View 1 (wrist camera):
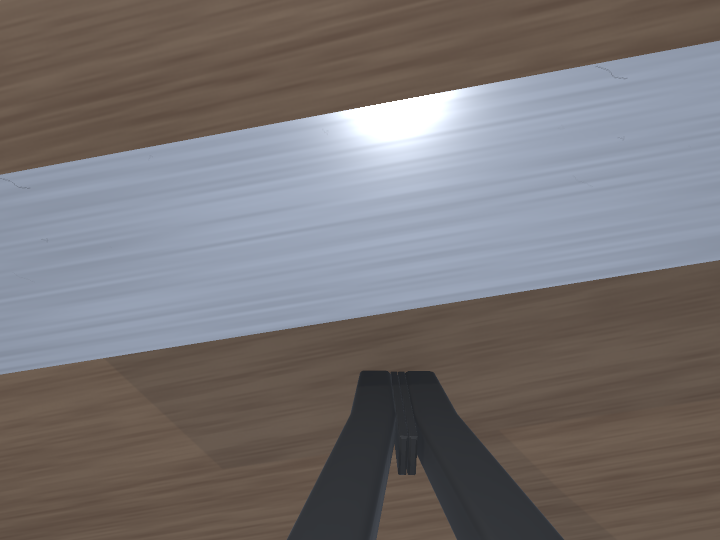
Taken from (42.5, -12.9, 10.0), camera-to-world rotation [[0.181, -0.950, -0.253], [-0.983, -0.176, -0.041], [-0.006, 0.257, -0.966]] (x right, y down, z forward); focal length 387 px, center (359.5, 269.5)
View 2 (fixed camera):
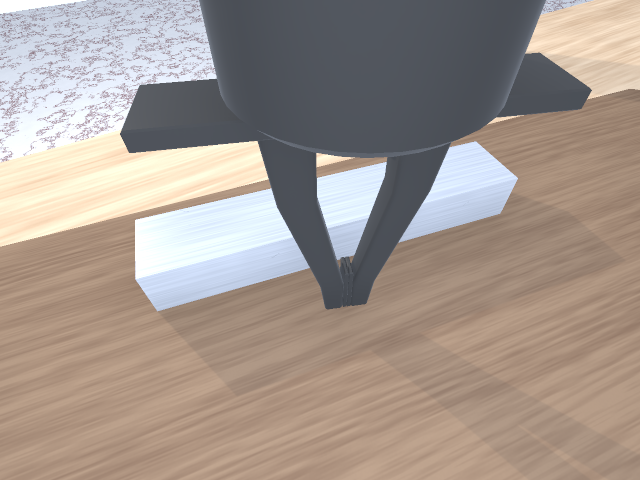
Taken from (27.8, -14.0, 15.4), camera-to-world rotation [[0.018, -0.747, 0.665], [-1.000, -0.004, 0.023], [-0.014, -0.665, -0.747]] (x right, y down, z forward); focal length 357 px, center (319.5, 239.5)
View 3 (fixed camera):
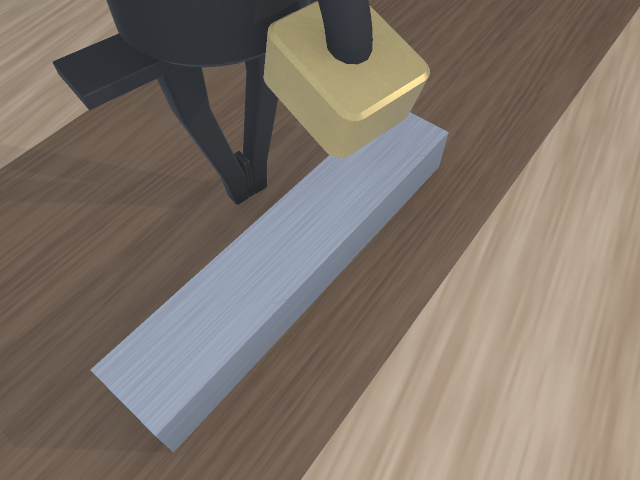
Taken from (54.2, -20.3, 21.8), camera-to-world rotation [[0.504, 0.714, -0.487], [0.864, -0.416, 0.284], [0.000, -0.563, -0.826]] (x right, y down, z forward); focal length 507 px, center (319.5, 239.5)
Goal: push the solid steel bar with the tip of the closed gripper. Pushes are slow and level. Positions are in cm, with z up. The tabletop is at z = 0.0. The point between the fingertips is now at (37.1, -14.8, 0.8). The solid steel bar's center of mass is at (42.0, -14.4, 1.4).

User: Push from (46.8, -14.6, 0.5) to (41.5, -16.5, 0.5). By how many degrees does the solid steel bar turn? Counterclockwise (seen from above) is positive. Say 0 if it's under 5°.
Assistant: -20
